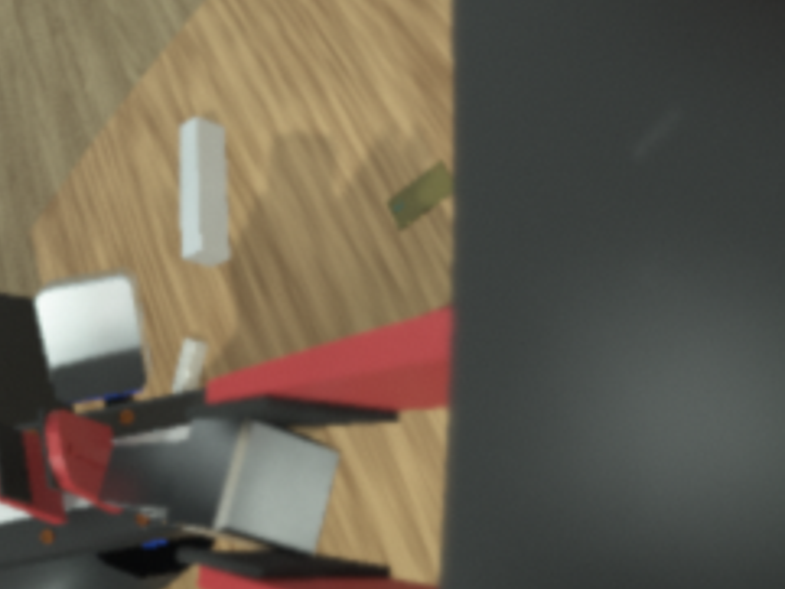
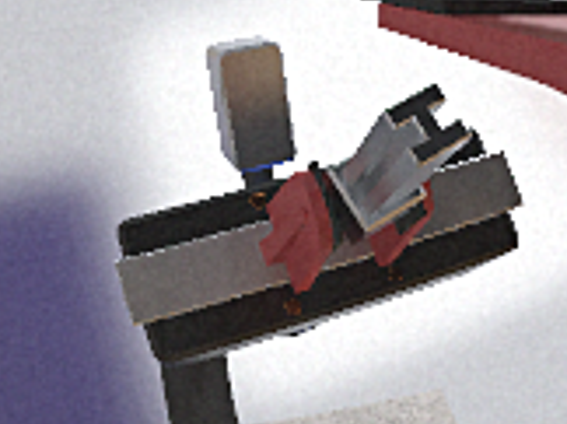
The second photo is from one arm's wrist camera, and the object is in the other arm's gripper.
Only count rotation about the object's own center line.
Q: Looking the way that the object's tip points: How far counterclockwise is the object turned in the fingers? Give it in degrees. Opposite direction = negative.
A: -14
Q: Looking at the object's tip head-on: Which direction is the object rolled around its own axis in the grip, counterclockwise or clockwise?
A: counterclockwise
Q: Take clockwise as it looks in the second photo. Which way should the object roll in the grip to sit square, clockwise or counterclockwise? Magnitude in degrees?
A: clockwise, 14°
